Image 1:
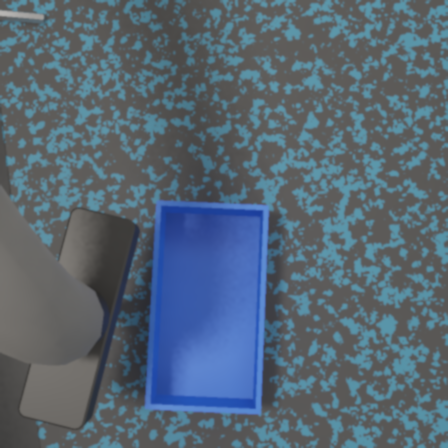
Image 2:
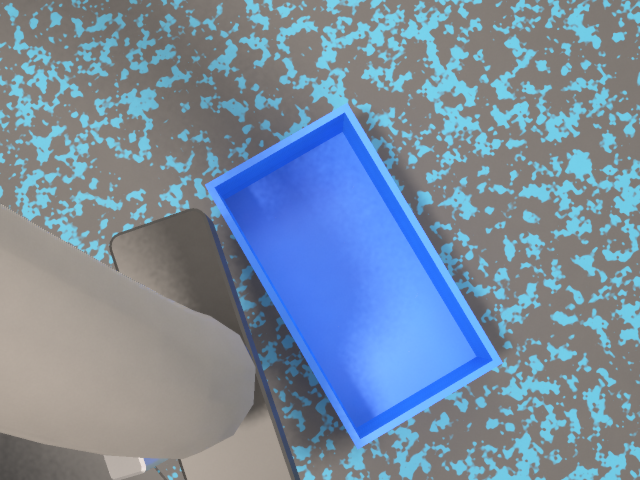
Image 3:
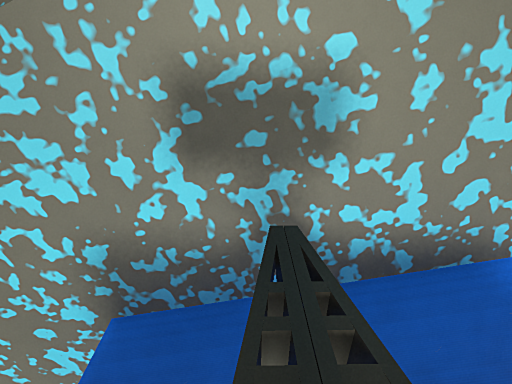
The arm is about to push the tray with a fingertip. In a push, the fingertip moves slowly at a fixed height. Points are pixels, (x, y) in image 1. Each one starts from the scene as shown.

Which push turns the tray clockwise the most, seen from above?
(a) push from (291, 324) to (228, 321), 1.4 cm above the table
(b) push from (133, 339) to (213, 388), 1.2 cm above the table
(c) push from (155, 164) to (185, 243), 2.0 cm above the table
(a)

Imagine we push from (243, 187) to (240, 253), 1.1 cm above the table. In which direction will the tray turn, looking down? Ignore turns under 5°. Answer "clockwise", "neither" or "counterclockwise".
clockwise

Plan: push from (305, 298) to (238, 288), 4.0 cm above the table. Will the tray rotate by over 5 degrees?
Yes.

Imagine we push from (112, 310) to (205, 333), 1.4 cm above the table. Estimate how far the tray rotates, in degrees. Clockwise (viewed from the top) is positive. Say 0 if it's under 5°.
-19

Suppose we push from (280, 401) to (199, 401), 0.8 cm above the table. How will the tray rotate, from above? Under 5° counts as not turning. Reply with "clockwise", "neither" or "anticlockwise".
clockwise

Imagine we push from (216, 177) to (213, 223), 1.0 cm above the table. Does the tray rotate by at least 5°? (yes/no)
no

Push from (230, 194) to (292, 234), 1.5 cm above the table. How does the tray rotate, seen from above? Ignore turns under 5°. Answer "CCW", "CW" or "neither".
CW

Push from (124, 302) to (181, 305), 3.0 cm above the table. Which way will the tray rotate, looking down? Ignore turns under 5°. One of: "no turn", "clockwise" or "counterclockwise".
no turn
